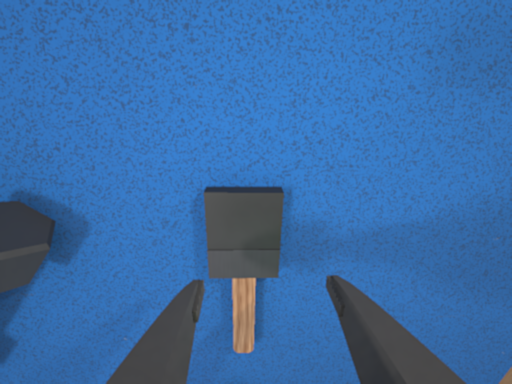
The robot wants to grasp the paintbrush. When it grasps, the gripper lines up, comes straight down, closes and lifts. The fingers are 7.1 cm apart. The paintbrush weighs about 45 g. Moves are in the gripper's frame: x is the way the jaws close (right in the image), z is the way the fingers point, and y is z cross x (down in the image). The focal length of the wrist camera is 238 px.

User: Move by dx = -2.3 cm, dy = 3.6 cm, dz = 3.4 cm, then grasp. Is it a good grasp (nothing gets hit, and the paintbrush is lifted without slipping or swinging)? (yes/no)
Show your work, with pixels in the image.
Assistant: Open fingertips: (185, 289) and (278, 286)
Their height above the table: 1.6 cm
Way in: clear.
Between the pads: nothing. They close 0.4 cm short of it.
Answer: no
